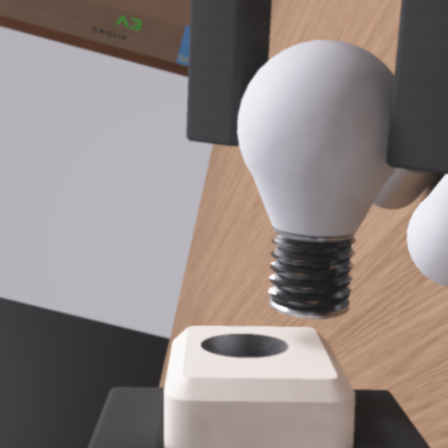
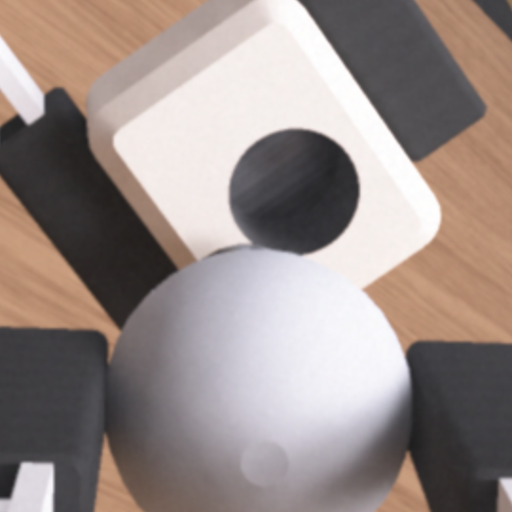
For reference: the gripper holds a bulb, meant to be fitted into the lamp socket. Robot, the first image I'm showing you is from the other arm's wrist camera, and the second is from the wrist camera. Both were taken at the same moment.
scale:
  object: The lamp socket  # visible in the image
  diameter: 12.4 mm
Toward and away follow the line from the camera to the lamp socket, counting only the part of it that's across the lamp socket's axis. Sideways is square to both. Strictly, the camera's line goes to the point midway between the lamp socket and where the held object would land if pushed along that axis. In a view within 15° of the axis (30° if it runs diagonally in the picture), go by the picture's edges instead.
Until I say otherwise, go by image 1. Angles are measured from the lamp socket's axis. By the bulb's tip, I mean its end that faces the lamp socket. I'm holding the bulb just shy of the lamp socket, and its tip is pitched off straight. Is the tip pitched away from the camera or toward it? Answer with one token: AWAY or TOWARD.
AWAY
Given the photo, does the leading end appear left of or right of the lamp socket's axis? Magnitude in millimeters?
Right, 9.0 mm
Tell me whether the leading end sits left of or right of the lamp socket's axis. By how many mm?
Right, 9.0 mm
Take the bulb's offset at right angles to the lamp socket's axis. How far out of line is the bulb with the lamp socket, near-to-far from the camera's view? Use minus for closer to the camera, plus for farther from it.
+5.3 mm
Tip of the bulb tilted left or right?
Left
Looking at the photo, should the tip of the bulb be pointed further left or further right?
It should be pointed further right.
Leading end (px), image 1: [308, 306]
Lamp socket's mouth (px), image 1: [244, 345]
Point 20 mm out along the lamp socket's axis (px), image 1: [246, 203]
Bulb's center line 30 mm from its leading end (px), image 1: [324, 97]
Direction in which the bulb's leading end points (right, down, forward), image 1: [-0.04, 0.97, 0.25]
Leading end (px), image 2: [244, 303]
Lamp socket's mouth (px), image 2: [294, 192]
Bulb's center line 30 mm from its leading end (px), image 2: [259, 423]
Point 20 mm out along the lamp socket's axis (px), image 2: [330, 260]
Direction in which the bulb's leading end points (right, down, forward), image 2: [0.01, -0.15, 0.99]
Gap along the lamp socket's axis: 4.5 mm
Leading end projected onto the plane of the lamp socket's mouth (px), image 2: [239, 287]
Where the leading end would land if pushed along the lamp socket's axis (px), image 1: [307, 337]
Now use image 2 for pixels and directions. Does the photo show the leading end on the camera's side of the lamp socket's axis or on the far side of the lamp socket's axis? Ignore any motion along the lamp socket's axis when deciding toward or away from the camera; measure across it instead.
Far side
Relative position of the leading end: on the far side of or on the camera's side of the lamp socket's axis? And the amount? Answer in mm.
Far side, 6.5 mm
